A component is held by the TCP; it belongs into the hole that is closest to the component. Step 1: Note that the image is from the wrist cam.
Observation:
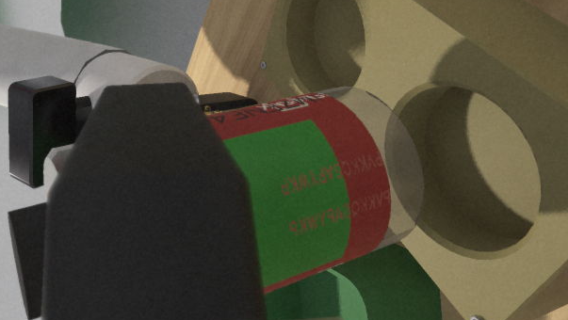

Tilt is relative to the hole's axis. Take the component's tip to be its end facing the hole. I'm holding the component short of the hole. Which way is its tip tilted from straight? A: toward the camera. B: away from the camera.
B
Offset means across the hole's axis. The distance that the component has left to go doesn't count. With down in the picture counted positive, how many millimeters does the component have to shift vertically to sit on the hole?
9.2 mm
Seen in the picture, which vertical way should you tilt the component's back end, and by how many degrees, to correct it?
Up, 2.2°
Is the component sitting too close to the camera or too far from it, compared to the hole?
Too far
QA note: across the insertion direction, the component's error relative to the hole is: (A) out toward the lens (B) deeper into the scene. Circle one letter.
B
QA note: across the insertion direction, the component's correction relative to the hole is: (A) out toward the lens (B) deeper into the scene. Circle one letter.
A
